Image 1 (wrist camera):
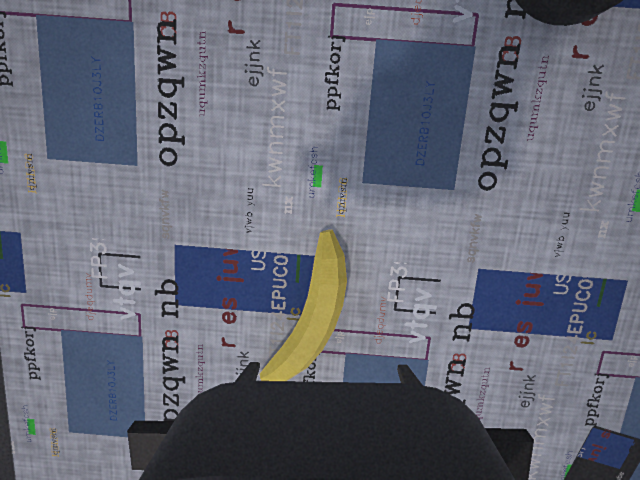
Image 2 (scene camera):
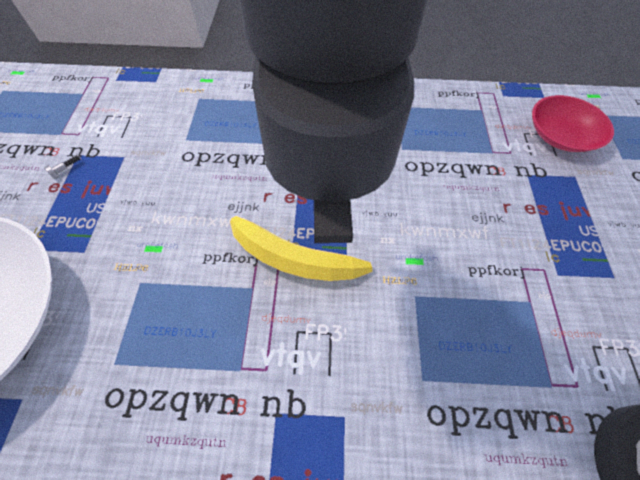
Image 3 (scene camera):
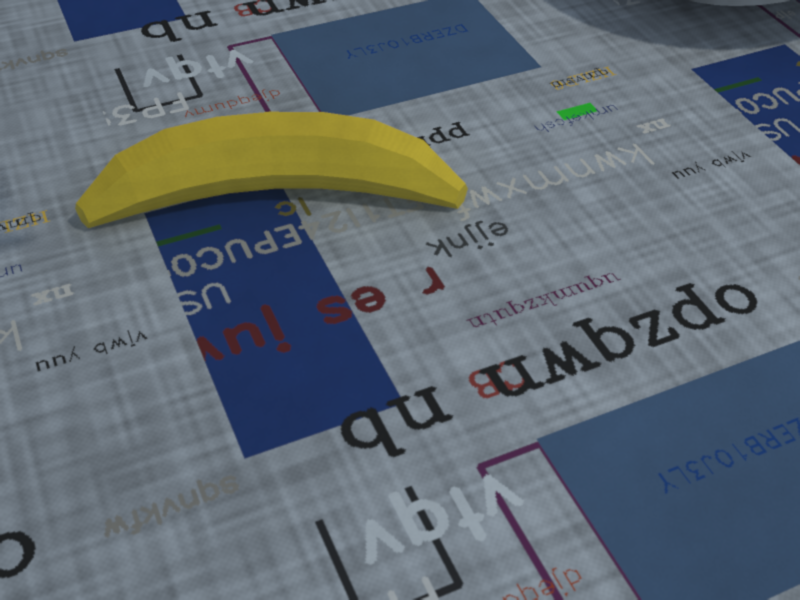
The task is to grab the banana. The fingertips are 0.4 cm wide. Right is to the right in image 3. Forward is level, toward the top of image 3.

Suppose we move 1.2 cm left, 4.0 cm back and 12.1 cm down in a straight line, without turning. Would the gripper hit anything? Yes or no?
Yes
